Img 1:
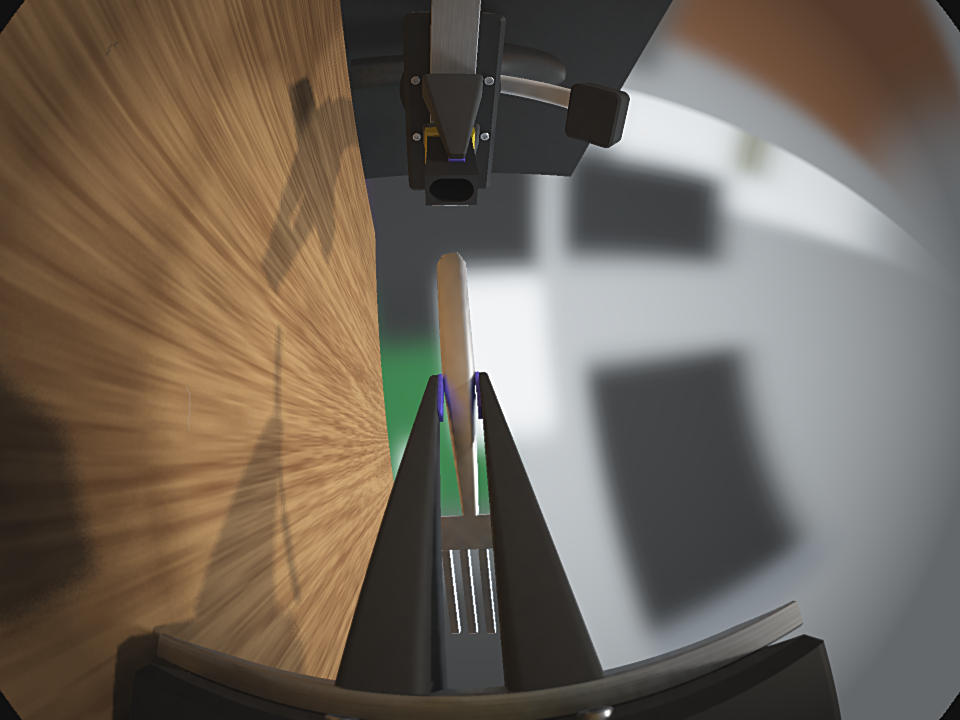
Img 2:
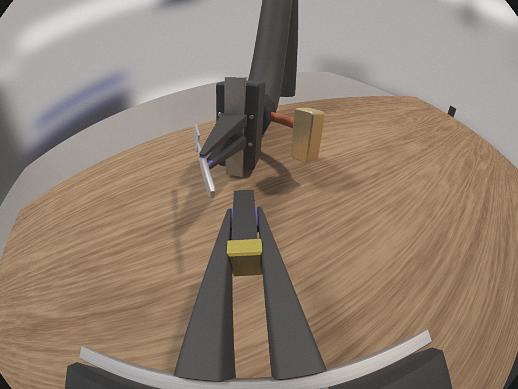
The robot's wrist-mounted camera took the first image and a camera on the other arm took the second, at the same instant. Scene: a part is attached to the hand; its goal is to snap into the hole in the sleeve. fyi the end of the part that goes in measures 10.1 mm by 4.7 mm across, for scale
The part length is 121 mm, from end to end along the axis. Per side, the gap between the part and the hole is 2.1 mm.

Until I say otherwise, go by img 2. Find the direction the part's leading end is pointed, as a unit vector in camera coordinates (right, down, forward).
[0.37, 0.60, -0.71]

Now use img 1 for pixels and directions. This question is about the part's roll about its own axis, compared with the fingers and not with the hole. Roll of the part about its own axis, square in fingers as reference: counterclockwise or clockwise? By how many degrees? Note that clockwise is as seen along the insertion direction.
10° counterclockwise

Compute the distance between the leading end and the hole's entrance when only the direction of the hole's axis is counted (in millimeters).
9

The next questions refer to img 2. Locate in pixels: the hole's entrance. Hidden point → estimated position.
(244, 201)

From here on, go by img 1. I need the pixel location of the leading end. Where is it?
(450, 255)

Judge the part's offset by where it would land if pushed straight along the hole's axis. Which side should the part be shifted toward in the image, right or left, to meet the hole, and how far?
Right, 1 mm

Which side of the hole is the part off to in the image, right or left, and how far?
Left, 1 mm

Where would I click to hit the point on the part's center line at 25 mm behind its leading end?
(454, 322)

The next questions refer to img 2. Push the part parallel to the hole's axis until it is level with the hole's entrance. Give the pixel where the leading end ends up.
(211, 203)

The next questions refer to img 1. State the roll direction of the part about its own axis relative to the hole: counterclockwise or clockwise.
Counterclockwise

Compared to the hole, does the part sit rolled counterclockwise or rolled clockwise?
Counterclockwise

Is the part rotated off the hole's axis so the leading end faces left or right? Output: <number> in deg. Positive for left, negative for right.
+1

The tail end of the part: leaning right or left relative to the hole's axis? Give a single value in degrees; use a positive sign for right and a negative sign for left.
+1

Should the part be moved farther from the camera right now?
No

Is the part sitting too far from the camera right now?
Yes

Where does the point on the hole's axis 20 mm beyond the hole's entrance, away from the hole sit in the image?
(453, 224)

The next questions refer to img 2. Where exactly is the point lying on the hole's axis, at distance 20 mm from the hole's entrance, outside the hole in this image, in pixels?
(244, 181)

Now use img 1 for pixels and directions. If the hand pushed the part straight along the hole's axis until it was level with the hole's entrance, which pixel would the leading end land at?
(449, 240)

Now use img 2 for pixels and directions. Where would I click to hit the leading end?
(212, 194)

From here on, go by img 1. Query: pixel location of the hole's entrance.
(451, 190)

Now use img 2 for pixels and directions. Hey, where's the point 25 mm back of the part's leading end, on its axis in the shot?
(206, 174)

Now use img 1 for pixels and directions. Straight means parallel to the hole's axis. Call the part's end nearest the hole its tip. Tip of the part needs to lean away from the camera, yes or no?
Yes

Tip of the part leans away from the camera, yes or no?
No

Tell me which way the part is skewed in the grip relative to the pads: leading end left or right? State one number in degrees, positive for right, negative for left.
-1
